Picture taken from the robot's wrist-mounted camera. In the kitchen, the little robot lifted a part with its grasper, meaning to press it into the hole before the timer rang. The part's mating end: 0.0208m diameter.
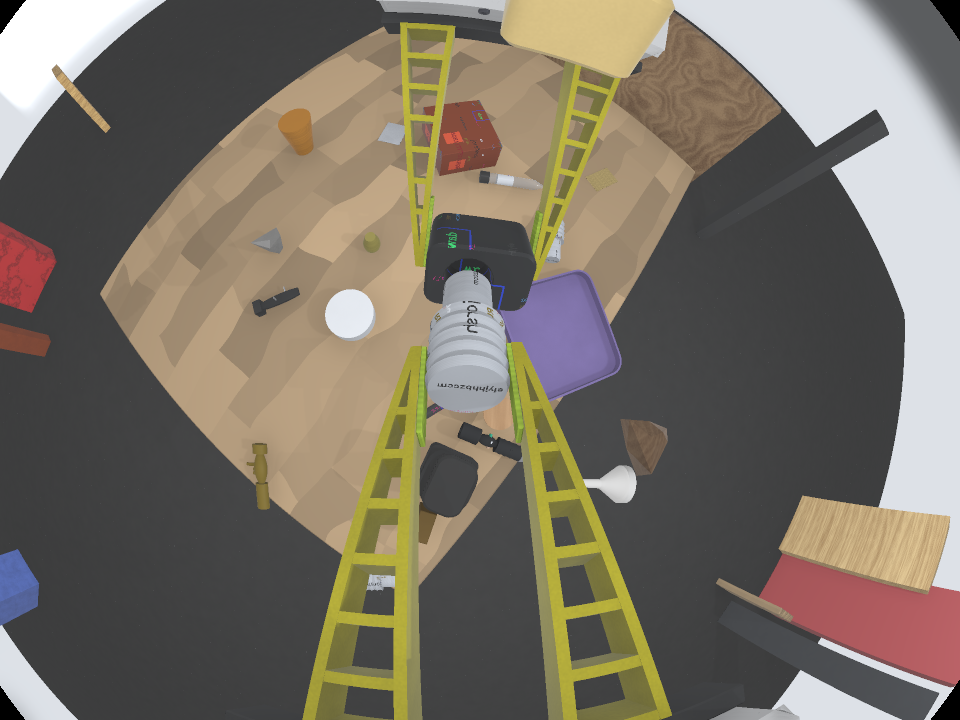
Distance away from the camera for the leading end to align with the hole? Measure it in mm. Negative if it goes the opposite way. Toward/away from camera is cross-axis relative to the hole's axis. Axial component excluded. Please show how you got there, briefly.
Leading end at x=467, y=288, hole at x=468, y=280
Gap along the axis ≈ 15.1 mm
Pushed straight in, it lands at x=467, y=270
Its miss has a component of 9.3 px towards the camera
Scale that way ≈ 1.75 px/mm
Offset = 9.3 / 1.75 = 5.3 mm
Answer: 5.3
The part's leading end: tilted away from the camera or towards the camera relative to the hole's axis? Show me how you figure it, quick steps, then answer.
If it were straight, the part would be seen about 34° from end-on
It's seen about 37° from end-on
Its back end leans 37 - 34 = 3° away from the camera, so its leading end points towards the camera
Answer: Towards
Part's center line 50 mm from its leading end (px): x=467, y=378
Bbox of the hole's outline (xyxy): [443, 258, 492, 299]
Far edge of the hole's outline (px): x=468, y=299
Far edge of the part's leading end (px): x=467, y=305
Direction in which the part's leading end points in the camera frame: [-0.02, -0.75, 0.66]
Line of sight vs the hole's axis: 33 deg
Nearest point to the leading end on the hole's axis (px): x=468, y=298
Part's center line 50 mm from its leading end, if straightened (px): x=468, y=373
